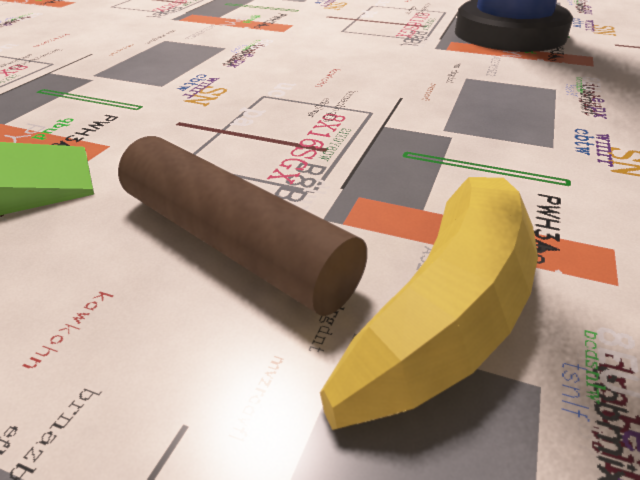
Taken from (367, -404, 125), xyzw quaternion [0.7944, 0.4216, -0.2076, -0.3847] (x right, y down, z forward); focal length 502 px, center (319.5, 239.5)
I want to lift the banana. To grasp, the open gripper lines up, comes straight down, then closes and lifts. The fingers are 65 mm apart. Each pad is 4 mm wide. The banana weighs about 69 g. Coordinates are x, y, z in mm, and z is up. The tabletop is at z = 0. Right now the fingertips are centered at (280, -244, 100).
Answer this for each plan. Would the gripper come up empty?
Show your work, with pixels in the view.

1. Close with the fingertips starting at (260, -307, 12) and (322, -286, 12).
Open fingertips: (378, 242) and (561, 323)
Their height above the table: 12 mm
Way in: clear.
The fingers overlap it by 18 mm from their tips.
Width at the pads: 34 mm
Once gripped, the pads press on it about 5° from head-on.
Weight: about 69 g
Center of mass: (462, 273), 3 mm horizontally from the middle of where it's gripped
The pads can hold that.
Answer: No
